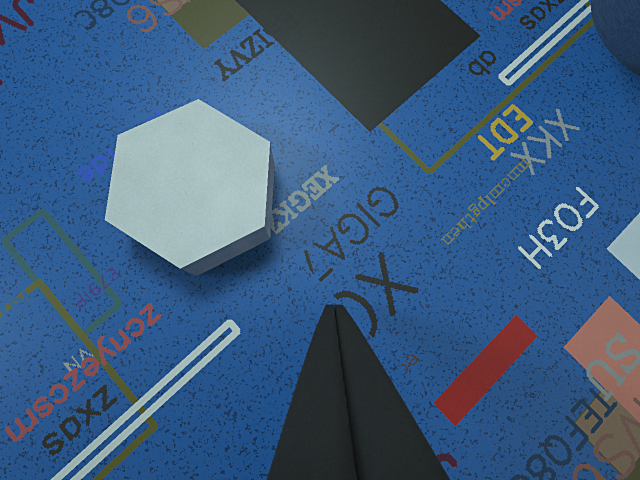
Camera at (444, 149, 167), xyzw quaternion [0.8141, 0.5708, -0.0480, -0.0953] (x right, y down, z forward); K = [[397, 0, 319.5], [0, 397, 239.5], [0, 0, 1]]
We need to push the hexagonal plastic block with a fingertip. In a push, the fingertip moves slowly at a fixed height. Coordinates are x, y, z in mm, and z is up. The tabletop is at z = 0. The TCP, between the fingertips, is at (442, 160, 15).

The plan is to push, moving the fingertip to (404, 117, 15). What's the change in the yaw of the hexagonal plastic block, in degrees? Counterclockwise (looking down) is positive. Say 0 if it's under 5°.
-12

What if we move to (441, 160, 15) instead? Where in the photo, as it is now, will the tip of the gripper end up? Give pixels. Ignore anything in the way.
(332, 304)

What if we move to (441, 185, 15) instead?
(392, 284)

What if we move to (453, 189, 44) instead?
(439, 304)

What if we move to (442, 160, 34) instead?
(338, 306)
